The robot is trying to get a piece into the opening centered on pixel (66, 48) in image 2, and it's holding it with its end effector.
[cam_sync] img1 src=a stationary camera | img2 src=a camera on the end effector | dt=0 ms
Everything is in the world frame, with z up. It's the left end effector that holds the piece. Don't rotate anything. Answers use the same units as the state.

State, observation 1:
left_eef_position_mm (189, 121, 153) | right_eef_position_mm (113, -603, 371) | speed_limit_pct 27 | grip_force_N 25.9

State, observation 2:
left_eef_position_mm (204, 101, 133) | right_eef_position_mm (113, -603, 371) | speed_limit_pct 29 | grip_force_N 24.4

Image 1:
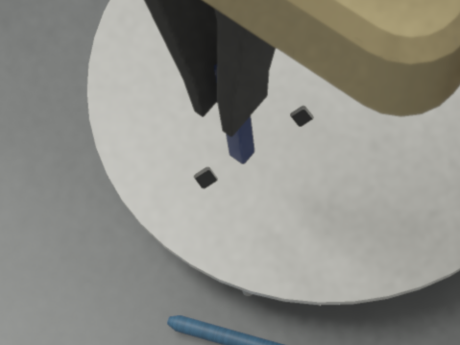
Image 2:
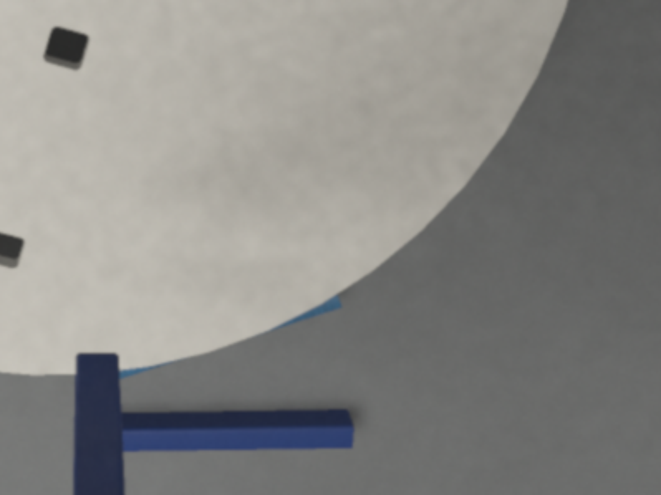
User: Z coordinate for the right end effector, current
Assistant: 371 mm
